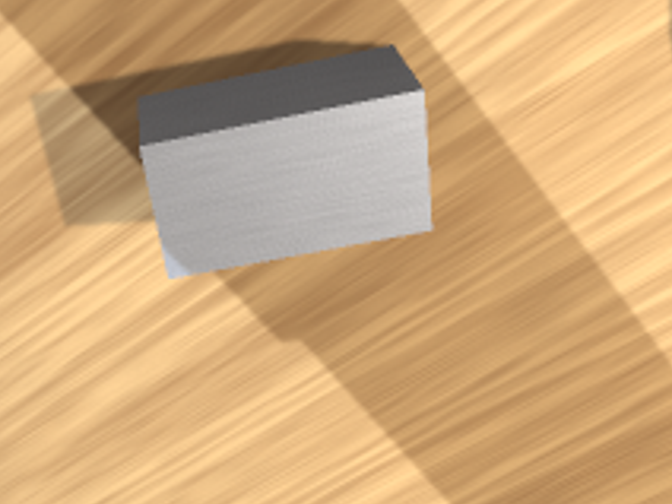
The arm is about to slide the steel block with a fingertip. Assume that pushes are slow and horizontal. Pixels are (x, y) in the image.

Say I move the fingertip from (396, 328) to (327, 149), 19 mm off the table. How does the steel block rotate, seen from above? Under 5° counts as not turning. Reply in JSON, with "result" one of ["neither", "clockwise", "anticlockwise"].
{"result": "anticlockwise"}
